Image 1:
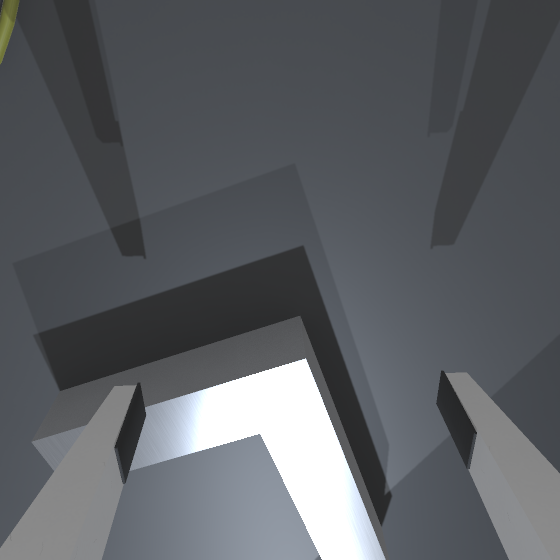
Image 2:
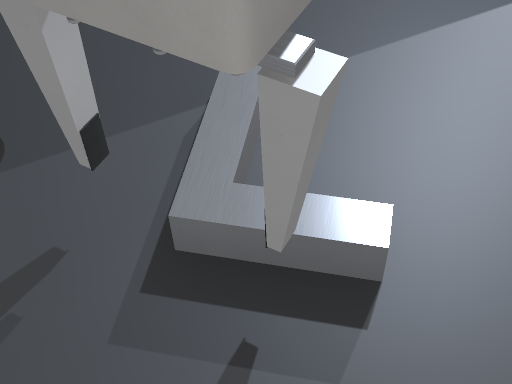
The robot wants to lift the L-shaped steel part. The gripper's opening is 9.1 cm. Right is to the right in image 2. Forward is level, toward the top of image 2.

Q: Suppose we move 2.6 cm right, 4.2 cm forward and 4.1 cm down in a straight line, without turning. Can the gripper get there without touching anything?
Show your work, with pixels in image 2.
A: Path of the gripper's tip: (182, 197) to (245, 184)
Height above the table: 3.6 cm to -0.5 cm
After 1.5 cm, a finger hits the L-shaped steel part at (285, 233).
Answer: No.
